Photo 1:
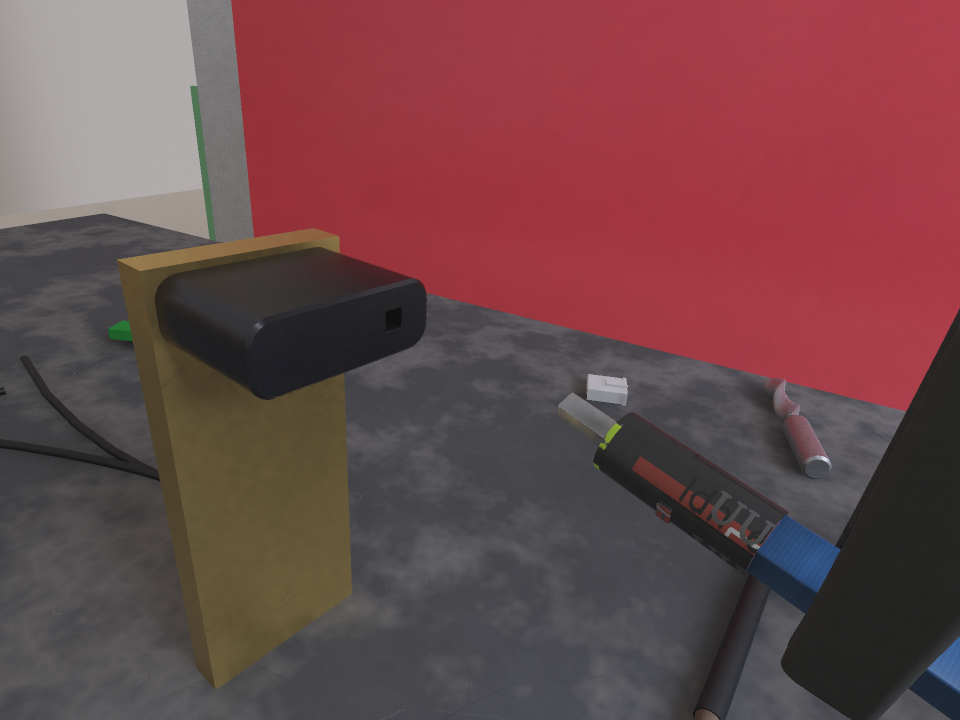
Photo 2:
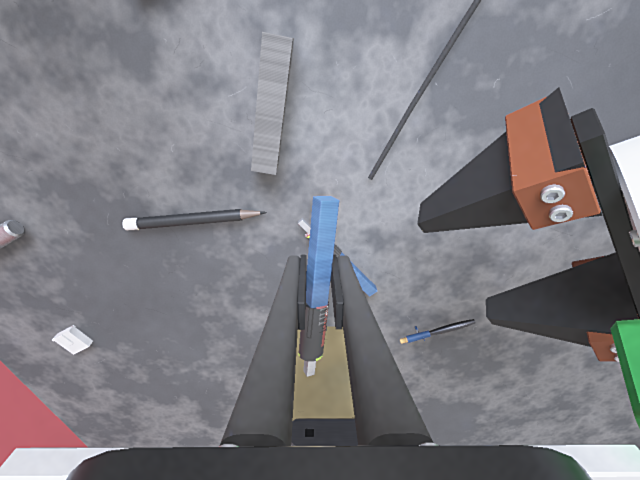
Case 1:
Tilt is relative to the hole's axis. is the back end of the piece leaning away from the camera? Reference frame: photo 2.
yes
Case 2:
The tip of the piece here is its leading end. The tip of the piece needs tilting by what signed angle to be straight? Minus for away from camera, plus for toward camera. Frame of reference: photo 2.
-10°
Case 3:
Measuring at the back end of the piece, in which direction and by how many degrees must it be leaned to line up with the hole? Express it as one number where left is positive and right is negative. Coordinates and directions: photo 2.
+5°
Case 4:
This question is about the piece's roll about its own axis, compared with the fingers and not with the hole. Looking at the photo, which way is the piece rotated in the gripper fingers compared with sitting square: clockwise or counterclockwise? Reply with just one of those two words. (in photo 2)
counterclockwise
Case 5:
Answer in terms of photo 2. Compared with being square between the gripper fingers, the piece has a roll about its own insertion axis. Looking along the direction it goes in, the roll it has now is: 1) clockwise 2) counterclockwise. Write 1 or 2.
2
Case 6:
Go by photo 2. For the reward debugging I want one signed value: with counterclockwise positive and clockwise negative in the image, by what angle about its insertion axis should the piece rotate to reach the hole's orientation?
-26°
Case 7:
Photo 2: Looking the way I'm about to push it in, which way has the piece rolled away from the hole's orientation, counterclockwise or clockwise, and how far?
Counterclockwise, 26°.
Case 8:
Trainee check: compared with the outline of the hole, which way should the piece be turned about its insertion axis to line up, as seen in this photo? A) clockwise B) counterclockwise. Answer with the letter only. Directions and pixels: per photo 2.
A
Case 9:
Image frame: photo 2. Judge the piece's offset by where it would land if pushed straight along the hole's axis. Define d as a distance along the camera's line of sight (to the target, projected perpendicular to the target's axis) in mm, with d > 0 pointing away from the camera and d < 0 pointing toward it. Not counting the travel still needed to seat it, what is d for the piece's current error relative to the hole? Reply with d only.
3.4
